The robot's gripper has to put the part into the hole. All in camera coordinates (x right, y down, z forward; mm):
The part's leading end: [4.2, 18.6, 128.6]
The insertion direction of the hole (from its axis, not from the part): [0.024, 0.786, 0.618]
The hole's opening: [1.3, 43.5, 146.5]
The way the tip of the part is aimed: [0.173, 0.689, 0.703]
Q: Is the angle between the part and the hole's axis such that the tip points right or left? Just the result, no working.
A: right
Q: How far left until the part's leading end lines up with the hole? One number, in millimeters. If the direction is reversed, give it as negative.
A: 4
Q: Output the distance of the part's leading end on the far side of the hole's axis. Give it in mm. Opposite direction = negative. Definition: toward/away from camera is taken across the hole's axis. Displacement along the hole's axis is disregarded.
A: 1
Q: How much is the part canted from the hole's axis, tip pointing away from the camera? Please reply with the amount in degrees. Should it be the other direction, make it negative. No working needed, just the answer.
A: 7
